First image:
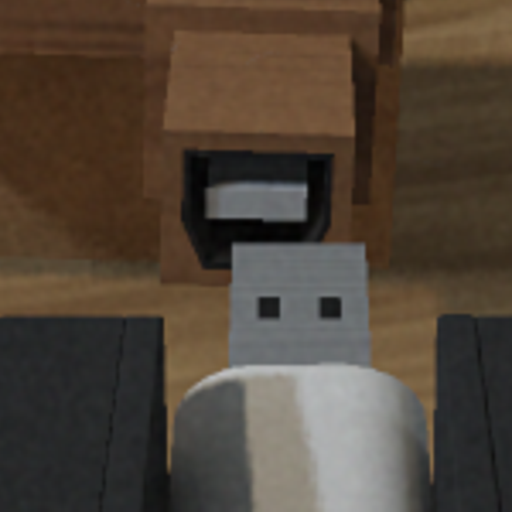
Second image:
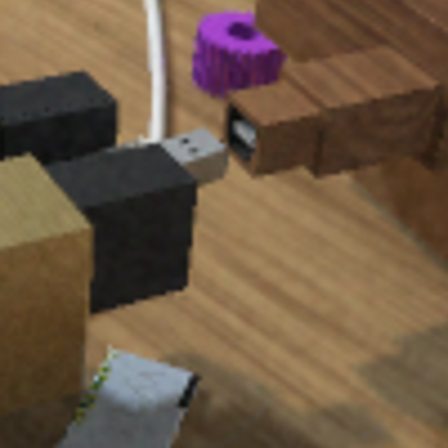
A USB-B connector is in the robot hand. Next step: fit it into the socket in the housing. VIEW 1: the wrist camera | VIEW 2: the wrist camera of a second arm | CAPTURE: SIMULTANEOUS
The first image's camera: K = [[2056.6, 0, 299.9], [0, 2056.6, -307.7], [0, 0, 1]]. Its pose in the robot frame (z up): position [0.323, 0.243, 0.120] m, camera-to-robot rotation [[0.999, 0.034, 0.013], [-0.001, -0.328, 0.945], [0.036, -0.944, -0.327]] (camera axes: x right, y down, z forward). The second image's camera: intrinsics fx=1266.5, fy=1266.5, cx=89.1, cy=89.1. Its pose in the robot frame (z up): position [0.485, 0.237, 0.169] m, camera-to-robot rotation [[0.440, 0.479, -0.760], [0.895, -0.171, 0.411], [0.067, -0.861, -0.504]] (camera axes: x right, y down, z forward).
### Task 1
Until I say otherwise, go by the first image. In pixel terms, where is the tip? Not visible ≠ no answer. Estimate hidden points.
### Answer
(299, 286)
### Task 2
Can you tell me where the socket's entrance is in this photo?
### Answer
(256, 211)
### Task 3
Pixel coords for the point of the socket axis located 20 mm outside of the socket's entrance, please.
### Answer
(249, 417)
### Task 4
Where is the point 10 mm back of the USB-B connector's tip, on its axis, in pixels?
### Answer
(299, 411)
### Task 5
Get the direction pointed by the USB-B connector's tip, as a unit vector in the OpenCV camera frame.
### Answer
[-0.01, -0.45, 0.89]
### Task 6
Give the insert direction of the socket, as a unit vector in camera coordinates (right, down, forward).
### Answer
[0.00, -0.33, 0.94]
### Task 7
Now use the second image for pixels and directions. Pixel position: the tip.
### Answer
(216, 153)
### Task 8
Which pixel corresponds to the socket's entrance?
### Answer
(240, 135)
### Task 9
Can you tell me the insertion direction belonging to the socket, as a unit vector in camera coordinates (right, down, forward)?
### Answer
[0.90, -0.17, 0.41]
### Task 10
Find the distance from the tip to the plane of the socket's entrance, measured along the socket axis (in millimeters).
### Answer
7
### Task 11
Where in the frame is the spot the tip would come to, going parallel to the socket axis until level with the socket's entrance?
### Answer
(248, 146)
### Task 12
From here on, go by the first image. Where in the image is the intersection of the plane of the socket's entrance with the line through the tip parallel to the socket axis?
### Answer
(298, 223)
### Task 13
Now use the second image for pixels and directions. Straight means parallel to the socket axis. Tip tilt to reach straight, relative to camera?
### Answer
4° away from the camera.
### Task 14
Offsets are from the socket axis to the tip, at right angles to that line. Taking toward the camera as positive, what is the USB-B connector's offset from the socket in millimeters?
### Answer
2 mm
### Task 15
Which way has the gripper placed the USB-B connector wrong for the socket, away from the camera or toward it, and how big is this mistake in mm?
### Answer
Toward the camera, 2 mm.
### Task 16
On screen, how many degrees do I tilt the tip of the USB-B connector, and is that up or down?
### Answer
6°, down
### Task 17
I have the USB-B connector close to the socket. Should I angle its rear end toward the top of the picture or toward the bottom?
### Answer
Top
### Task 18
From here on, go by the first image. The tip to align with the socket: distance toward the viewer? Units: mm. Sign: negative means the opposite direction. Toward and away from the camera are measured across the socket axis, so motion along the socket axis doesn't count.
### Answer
1
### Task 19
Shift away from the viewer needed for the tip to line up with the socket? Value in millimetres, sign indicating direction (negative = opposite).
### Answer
-1
